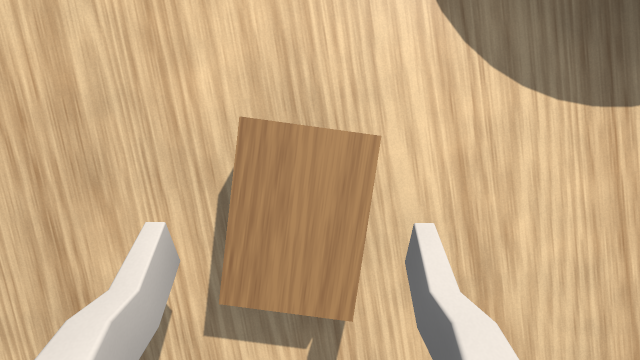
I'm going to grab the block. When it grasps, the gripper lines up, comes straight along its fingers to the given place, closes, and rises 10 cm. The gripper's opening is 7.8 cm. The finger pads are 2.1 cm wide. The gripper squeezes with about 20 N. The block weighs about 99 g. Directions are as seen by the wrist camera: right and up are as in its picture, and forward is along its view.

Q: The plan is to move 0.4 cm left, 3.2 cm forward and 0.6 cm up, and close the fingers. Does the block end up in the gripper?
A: Yes
